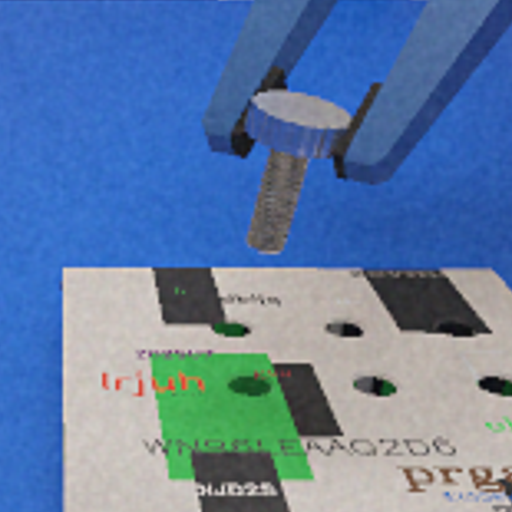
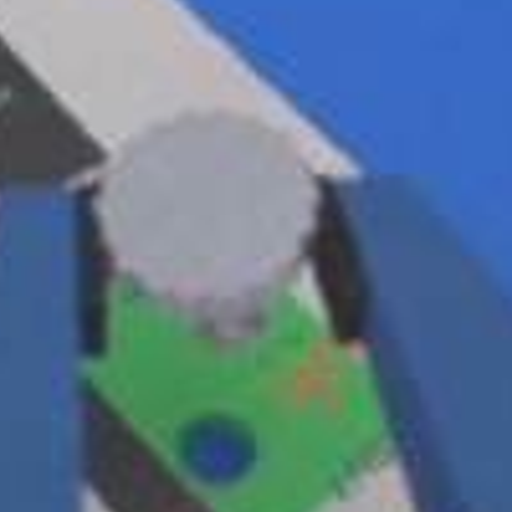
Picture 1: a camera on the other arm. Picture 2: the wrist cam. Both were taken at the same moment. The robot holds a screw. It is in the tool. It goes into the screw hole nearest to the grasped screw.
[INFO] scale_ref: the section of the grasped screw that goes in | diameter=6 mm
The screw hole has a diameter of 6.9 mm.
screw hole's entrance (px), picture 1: (250, 383)
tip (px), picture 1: (264, 245)
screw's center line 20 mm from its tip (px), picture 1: (299, 119)
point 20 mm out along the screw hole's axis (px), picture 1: (261, 271)
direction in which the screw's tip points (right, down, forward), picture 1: [-0.15, 0.84, 0.52]
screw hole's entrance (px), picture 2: (218, 447)
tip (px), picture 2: (229, 318)
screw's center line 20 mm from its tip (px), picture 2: (208, 210)
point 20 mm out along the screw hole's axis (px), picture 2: (242, 374)
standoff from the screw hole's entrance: 25.6 mm
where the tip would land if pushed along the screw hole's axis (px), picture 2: (200, 421)
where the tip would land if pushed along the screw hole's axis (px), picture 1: (250, 392)
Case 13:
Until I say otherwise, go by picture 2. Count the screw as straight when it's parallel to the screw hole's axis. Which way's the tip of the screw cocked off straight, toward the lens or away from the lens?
Away
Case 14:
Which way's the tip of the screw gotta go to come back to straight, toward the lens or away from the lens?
Toward
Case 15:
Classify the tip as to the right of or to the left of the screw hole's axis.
left
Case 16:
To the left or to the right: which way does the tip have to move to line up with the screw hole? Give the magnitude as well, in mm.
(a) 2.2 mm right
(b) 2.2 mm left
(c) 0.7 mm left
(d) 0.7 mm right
a
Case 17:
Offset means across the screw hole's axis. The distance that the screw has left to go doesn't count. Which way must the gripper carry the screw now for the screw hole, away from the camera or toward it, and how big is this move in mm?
Toward the camera, 2.2 mm.
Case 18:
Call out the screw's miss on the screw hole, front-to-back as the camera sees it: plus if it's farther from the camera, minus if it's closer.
+2.2 mm
